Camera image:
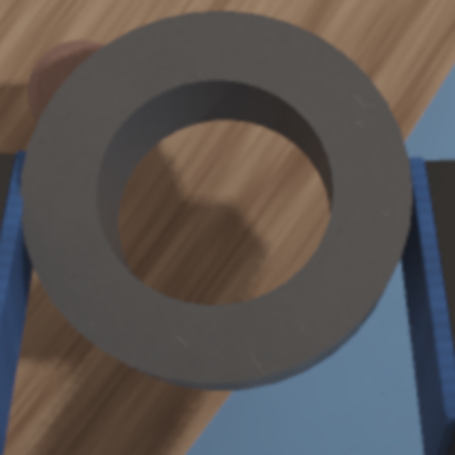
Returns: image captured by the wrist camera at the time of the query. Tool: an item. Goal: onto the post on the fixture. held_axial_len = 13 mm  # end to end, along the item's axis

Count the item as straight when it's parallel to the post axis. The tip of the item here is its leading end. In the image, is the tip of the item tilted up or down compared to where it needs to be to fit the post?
down

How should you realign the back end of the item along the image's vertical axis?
Tilt it down

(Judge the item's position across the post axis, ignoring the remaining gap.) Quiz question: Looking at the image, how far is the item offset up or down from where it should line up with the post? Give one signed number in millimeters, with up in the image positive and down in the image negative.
-13.4 mm

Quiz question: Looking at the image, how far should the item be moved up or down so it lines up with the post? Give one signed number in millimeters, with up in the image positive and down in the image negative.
+13.4 mm

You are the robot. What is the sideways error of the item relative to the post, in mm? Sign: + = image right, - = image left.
+14.9 mm

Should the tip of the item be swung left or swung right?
It should be swung left.

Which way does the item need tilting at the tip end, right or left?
Left

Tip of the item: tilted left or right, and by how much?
Right by 3°
